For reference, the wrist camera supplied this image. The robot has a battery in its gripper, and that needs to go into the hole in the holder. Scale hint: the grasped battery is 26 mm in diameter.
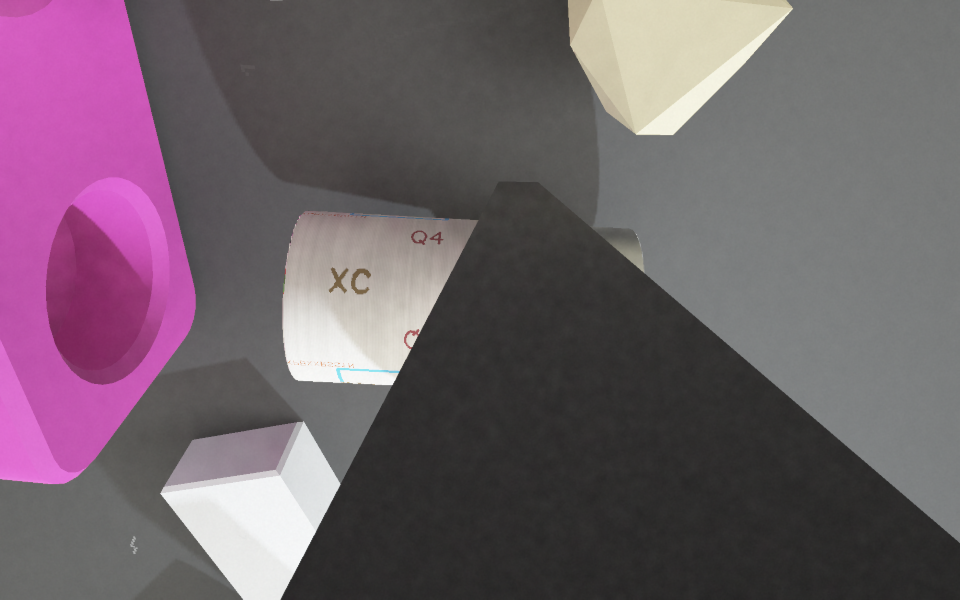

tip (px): (302, 295)
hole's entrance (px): (116, 281)
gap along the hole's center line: 30.0 mm
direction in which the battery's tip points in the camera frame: [-1.00, -0.05, -0.02]
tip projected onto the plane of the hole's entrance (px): (116, 281)
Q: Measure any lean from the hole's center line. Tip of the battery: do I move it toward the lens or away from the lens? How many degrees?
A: Away from the lens, 6°
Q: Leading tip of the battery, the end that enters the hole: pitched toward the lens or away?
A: Toward the lens
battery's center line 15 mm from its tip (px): (400, 300)
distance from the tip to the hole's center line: 0.0 mm
